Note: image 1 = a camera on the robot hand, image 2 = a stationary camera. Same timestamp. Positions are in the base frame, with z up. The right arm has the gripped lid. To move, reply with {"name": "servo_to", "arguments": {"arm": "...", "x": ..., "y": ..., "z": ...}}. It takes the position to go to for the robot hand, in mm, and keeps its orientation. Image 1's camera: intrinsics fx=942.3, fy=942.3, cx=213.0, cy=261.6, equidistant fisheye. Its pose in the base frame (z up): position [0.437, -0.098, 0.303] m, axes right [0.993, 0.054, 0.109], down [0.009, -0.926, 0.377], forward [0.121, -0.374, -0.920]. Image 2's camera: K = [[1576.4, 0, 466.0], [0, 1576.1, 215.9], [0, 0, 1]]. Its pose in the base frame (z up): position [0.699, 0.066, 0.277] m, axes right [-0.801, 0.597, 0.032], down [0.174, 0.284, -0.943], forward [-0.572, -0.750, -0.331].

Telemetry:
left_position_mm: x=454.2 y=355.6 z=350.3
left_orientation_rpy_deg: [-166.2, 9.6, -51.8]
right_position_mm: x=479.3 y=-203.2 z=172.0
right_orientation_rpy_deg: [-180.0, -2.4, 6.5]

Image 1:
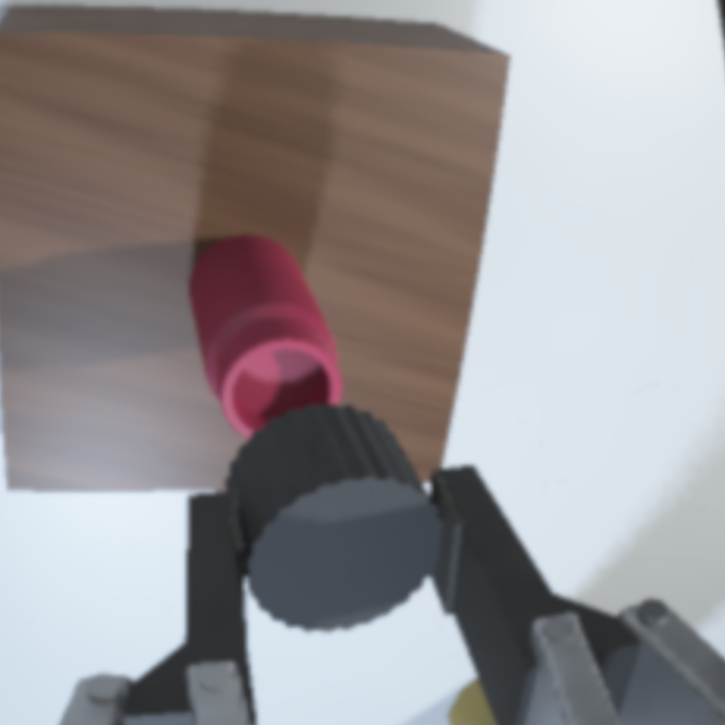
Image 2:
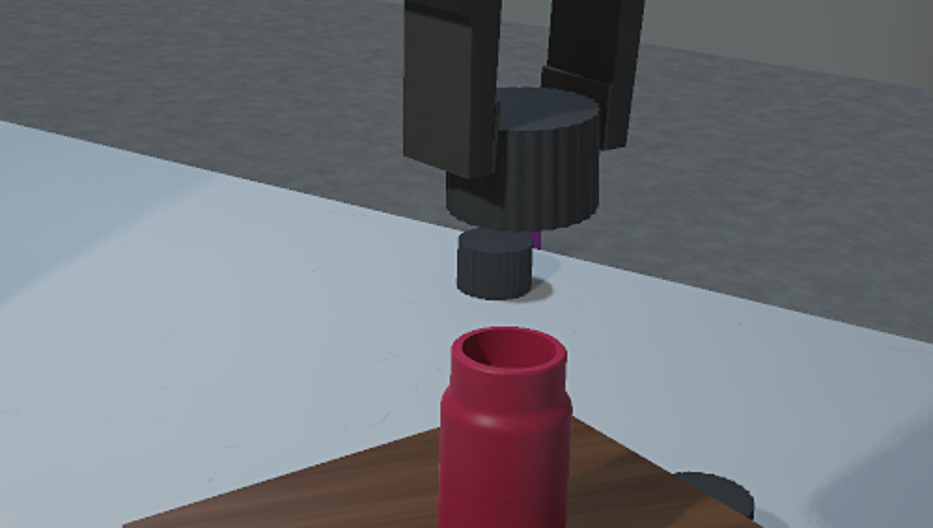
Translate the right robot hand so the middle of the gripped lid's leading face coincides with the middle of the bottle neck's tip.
{"name": "servo_to", "arguments": {"arm": "right", "x": 479.6, "y": -205.2, "z": 134.9}}
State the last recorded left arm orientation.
[-166.2, 9.6, -51.8]
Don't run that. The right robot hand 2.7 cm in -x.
{"name": "servo_to", "arguments": {"arm": "right", "x": 452.3, "y": -203.2, "z": 172.0}}
